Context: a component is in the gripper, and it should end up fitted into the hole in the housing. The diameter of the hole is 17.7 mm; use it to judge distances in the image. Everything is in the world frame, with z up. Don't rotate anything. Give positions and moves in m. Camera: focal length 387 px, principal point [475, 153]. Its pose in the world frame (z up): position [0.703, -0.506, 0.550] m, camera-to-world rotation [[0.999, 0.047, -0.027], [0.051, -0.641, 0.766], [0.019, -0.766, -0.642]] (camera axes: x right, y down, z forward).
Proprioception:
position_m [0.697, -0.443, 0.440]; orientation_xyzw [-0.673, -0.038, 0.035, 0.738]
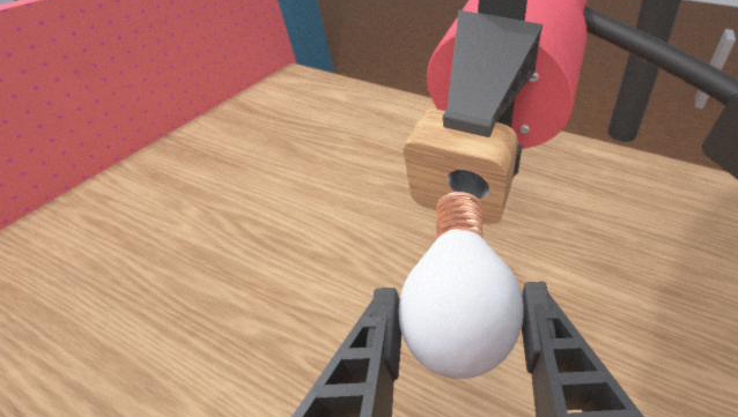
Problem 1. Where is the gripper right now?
[0.697, -0.443, 0.440]

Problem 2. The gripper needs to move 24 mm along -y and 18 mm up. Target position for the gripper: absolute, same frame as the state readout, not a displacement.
[0.697, -0.467, 0.458]
